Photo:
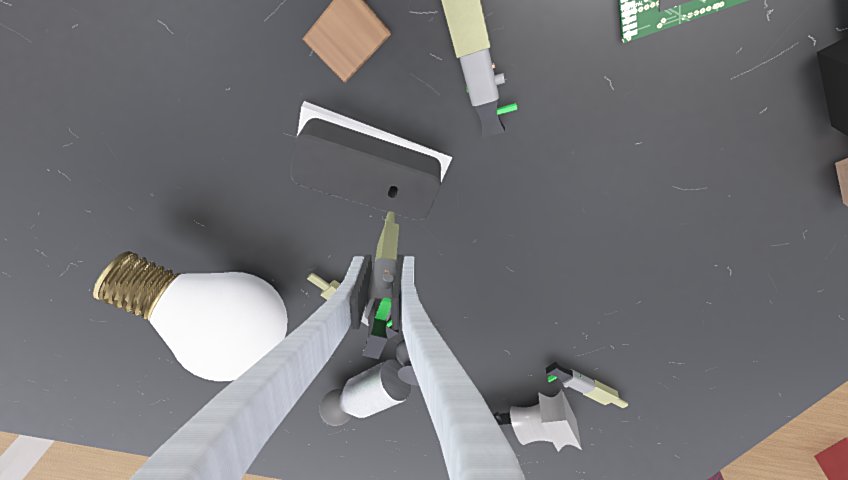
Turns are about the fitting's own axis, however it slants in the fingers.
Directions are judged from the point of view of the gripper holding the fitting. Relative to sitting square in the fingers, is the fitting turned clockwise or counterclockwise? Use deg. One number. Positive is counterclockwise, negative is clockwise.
-19.4
